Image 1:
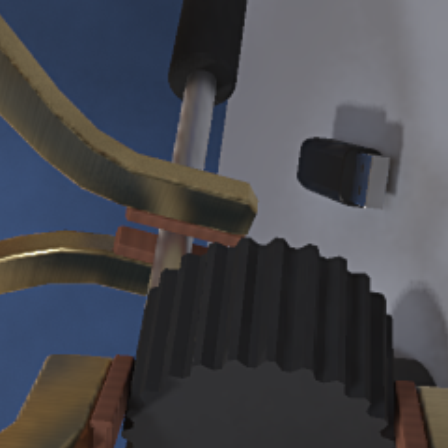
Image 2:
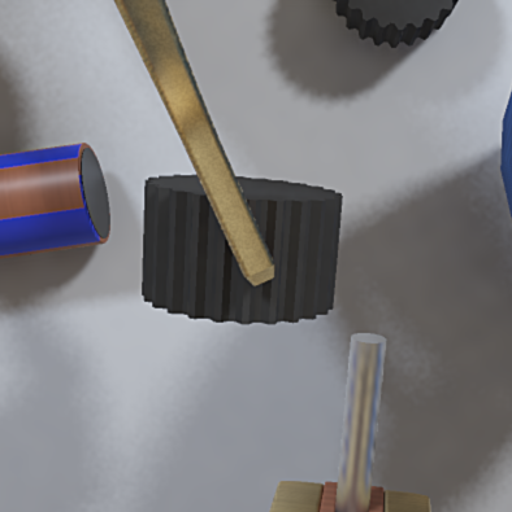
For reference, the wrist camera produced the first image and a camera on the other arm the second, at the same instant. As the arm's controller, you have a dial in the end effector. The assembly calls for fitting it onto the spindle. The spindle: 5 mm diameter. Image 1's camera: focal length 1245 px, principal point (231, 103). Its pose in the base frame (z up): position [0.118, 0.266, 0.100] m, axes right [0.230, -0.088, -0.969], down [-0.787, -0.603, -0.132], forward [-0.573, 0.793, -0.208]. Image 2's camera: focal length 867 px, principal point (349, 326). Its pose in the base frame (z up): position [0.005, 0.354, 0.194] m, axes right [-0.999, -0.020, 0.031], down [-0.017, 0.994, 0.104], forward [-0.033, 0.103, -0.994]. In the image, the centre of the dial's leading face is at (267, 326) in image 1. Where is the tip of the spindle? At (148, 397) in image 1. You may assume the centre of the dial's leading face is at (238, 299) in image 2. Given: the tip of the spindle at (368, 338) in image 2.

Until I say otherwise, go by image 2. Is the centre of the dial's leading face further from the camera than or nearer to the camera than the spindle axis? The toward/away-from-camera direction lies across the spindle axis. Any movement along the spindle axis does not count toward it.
further
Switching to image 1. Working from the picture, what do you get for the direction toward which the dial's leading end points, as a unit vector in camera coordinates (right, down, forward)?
[0.08, -0.62, 0.78]
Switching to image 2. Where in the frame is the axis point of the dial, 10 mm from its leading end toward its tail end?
(242, 233)
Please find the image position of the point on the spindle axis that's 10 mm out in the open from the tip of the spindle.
(375, 268)
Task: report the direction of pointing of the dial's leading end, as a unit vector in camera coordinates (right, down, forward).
[-0.09, 0.96, 0.26]
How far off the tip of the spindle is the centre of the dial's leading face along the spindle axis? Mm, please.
1.5 mm
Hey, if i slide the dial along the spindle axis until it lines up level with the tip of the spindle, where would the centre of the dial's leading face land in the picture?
(238, 308)
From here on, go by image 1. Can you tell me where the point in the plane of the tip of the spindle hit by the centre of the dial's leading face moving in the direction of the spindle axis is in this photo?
(268, 316)
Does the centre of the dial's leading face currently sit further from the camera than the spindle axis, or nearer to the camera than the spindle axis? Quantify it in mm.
nearer, 17.8 mm
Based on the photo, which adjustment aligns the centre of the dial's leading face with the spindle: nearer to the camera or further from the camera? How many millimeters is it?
further, 17.8 mm
